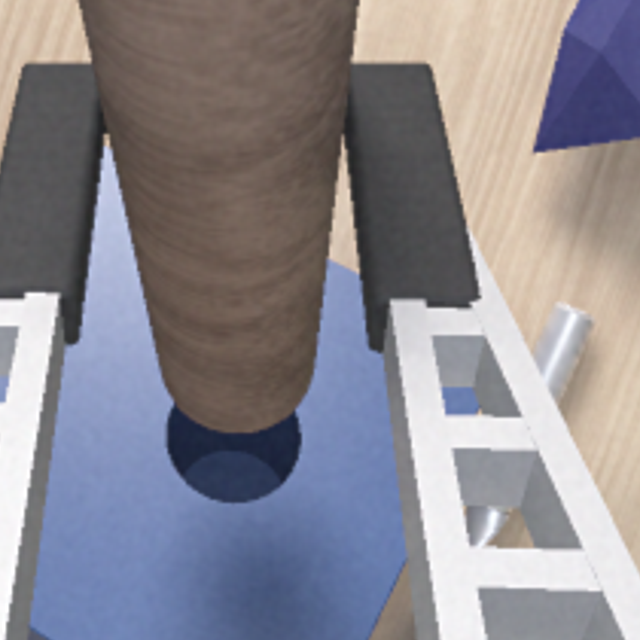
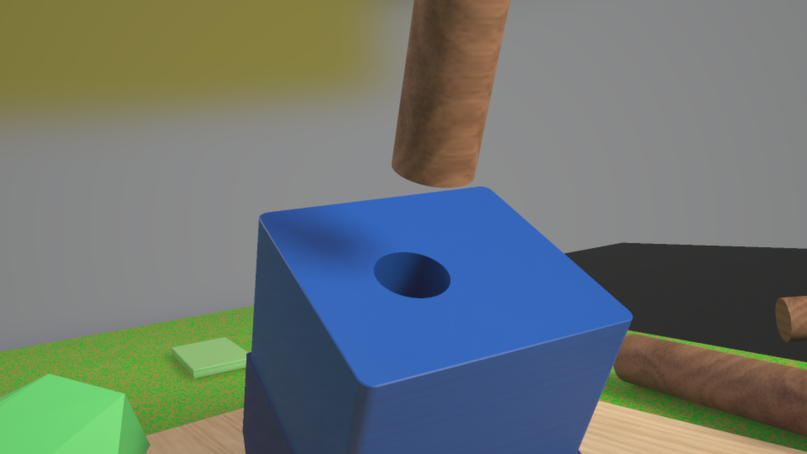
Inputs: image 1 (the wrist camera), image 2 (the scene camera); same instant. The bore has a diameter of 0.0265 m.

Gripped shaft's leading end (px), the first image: (236, 355)
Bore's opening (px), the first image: (233, 434)
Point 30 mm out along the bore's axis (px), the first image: (234, 379)
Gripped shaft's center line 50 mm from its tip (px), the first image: (229, 224)
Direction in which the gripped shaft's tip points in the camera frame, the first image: [0.10, 0.51, 0.85]
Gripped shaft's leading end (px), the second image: (433, 169)
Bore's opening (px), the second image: (412, 274)
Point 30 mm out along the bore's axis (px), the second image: (427, 197)
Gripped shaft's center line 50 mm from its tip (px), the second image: (461, 4)
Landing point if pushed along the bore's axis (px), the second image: (412, 274)
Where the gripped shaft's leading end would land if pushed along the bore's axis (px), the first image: (233, 434)
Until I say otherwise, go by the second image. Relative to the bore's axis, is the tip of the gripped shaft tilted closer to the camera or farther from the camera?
Closer
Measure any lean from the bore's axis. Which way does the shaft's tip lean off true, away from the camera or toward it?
Toward
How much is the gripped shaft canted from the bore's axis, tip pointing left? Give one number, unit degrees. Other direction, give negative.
-1
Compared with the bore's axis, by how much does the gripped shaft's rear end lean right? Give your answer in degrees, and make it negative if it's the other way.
-1
